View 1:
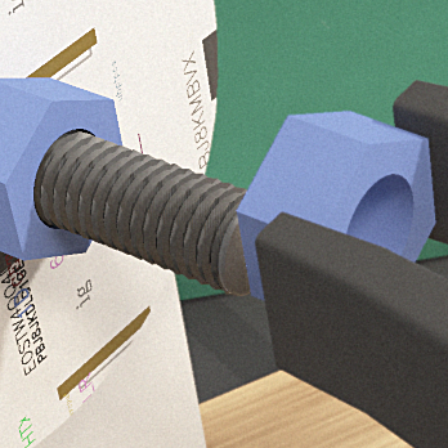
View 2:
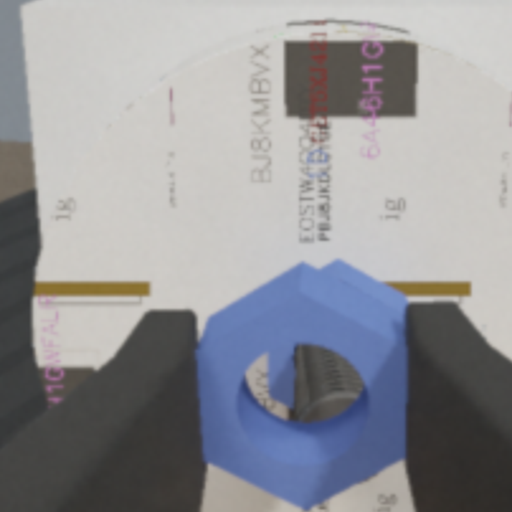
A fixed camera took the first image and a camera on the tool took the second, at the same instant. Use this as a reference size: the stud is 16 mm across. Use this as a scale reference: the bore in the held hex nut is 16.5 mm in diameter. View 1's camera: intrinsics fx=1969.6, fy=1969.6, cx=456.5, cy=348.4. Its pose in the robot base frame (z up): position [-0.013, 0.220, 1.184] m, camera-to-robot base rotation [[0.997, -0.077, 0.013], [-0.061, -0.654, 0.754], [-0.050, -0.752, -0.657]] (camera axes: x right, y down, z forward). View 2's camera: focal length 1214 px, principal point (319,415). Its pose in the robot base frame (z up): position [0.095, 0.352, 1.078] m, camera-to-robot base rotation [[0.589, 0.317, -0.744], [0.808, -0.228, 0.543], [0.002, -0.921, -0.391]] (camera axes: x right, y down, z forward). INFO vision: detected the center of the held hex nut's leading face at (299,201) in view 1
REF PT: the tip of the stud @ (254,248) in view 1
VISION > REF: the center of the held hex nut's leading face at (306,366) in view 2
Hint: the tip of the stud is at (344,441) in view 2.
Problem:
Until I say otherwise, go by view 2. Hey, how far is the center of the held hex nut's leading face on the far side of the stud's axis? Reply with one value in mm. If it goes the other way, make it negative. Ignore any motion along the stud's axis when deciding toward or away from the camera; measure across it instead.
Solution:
-18
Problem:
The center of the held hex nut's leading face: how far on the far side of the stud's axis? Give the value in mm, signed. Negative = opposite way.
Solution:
-18
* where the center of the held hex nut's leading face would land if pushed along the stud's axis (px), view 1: (216,172)
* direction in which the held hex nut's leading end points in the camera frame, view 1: [-0.83, -0.34, 0.44]
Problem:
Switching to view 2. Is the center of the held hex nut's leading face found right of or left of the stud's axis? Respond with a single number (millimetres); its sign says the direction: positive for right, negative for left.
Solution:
-5
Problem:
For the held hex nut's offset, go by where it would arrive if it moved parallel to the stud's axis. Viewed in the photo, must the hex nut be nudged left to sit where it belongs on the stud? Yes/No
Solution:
No
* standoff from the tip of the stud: 15 mm
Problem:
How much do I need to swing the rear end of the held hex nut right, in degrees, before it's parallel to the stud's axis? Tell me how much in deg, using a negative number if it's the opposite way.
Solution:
1
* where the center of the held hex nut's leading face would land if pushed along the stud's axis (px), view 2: (306,331)
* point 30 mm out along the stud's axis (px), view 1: (422,310)
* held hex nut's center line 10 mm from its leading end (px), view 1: (357,224)
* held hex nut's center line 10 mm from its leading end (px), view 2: (303,394)
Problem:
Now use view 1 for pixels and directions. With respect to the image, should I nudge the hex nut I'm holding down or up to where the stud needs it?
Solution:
down
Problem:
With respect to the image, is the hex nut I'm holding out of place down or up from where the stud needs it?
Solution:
up
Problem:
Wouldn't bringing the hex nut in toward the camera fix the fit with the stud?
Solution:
No
